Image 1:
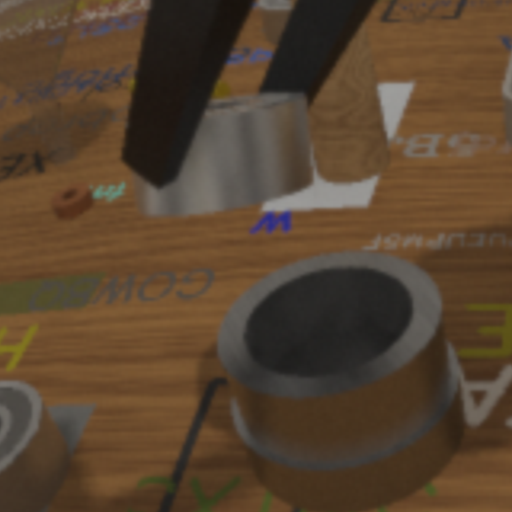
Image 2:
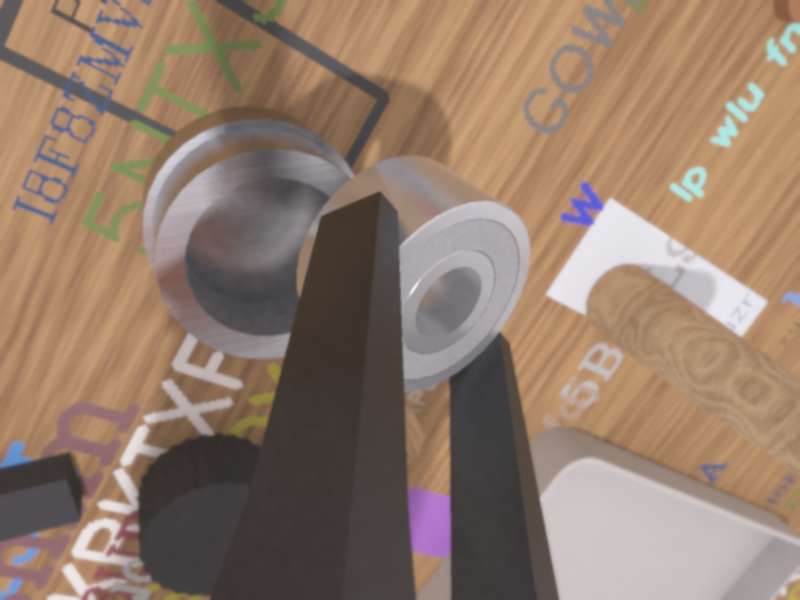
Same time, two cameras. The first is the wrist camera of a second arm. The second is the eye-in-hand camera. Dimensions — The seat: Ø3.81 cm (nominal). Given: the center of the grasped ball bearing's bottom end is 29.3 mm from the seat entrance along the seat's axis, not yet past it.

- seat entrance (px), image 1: [327, 318]
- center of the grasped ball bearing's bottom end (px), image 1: [225, 193]
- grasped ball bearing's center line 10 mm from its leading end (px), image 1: [219, 147]
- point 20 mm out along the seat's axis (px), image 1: [309, 244]
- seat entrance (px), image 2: [273, 260]
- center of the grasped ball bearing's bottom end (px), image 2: [386, 251]
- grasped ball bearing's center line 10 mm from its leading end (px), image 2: [418, 277]
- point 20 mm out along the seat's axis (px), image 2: [291, 299]
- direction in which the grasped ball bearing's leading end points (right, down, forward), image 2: [-0.58, -0.52, 0.62]
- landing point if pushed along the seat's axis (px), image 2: [344, 202]
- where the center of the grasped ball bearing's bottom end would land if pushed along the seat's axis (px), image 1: [256, 299]

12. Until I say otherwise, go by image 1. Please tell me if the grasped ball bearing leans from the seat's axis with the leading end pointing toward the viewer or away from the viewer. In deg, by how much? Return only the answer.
18 degrees toward

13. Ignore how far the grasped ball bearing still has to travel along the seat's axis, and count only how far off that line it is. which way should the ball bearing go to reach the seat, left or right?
right

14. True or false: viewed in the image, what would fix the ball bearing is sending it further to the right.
True

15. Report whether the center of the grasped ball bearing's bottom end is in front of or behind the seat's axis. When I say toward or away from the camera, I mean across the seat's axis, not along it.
behind

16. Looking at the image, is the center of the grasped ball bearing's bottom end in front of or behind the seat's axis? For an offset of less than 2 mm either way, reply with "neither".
behind

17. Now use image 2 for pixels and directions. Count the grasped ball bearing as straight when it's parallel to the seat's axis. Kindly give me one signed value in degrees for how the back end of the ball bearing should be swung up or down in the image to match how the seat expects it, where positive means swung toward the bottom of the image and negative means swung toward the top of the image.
-10°

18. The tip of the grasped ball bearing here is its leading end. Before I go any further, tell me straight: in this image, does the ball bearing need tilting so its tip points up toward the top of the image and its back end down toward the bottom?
No
